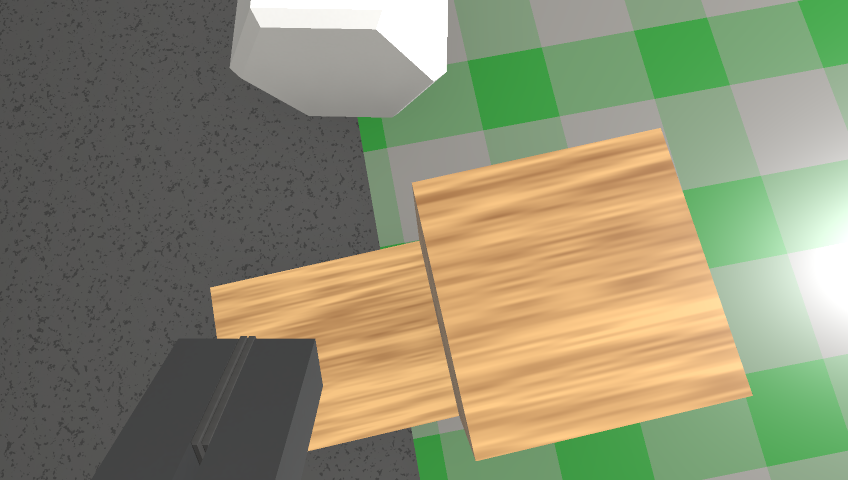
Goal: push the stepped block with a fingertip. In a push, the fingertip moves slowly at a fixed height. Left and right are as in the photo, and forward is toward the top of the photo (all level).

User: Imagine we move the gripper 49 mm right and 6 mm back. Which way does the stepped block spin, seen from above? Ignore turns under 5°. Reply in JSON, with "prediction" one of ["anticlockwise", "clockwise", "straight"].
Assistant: {"prediction": "anticlockwise"}
